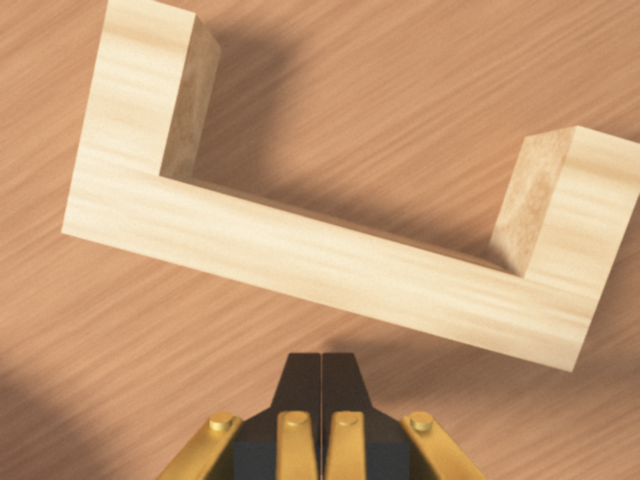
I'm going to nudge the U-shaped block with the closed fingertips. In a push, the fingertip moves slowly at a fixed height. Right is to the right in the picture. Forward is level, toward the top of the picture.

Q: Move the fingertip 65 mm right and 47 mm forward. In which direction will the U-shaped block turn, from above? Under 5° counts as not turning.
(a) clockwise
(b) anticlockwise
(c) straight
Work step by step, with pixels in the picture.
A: The push goes from [321, 390] to [548, 233].
In the picture, it goes mostly right.
The center of mass is at [341, 220].
The push's line passes below the center of mass.
Pushing right, below the center of mass, turns it counterclockwise.
Answer: b
